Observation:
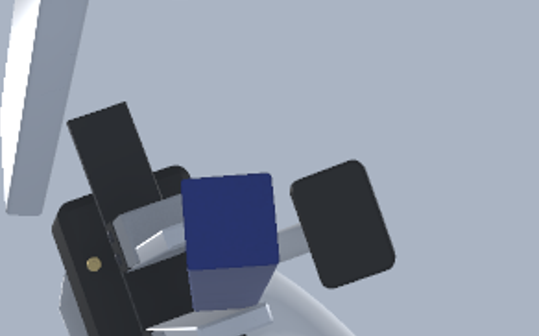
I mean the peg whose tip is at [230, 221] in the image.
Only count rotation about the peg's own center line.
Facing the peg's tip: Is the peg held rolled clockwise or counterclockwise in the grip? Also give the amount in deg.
Clockwise, 16 degrees

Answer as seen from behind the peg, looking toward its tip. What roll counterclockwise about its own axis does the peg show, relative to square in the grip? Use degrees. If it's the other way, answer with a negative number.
16
